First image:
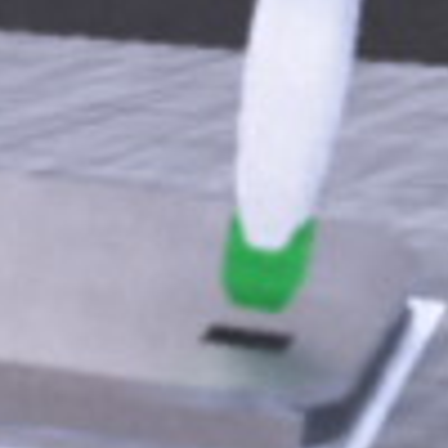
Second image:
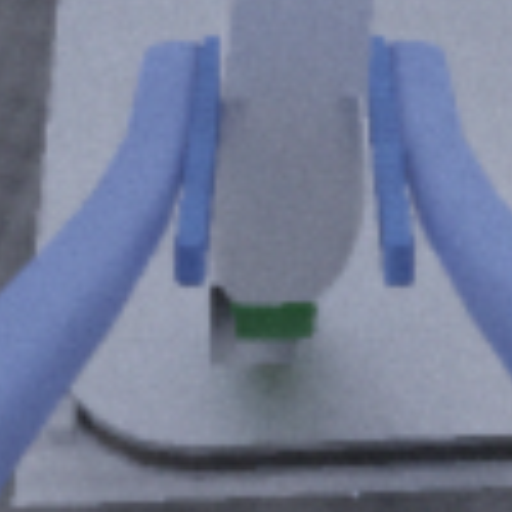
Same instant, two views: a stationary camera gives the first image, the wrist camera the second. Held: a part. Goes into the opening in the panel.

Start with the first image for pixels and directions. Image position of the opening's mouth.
(247, 338)
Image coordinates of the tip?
(259, 306)
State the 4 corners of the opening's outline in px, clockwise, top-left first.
(212, 323), (296, 335), (283, 353), (197, 341)
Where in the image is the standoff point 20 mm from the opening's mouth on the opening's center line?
(270, 167)
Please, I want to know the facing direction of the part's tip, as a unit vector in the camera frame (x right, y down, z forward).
[-0.16, 0.99, -0.01]
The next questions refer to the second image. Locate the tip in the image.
(271, 313)
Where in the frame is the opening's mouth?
(251, 322)
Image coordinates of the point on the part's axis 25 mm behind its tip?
(280, 210)
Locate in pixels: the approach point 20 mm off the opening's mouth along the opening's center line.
(251, 239)
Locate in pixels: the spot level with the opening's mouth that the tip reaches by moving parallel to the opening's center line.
(271, 326)
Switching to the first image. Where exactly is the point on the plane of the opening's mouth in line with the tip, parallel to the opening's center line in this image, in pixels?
(255, 334)
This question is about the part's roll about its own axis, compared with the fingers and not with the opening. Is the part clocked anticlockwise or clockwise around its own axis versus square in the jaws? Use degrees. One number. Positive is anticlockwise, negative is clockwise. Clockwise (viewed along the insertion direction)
3
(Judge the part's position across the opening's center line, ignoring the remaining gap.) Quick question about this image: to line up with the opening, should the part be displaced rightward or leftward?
It should be displaced leftward.
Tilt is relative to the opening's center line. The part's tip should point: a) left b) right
b
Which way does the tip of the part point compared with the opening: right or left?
Left
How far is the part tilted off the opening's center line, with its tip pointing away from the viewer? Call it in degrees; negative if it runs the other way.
-1
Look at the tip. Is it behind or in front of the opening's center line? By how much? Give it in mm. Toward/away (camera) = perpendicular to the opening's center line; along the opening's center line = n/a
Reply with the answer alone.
2.2 mm behind
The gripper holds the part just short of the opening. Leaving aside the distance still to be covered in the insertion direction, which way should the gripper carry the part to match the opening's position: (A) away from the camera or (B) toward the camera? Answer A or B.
B
